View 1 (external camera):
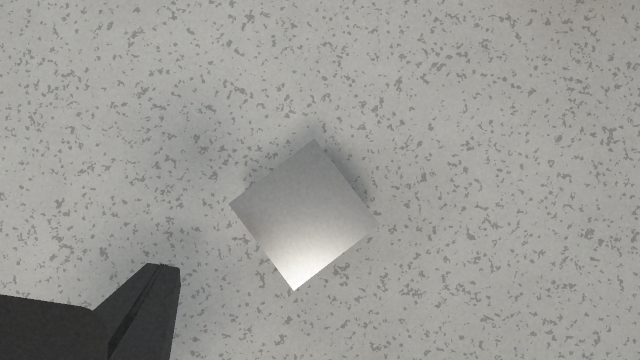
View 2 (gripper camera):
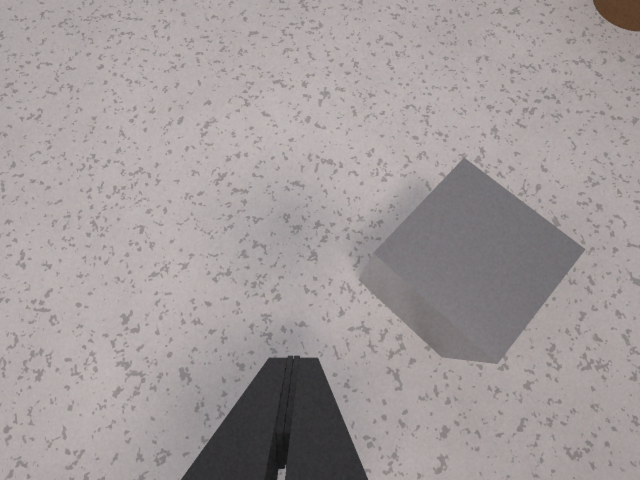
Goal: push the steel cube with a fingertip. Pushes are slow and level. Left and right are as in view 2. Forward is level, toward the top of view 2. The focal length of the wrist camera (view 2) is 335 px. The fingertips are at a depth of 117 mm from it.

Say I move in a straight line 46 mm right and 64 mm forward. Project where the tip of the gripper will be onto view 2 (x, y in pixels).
[411, 202]

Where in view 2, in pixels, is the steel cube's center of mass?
[451, 267]

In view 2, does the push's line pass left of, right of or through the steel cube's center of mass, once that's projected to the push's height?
Left of it

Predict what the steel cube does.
It slides, and turns clockwise by about 45° (seen from above).

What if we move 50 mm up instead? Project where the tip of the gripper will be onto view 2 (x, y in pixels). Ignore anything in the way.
[274, 389]

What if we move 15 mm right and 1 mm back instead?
[336, 372]

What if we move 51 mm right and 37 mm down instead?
[411, 364]

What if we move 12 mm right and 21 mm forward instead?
[327, 310]
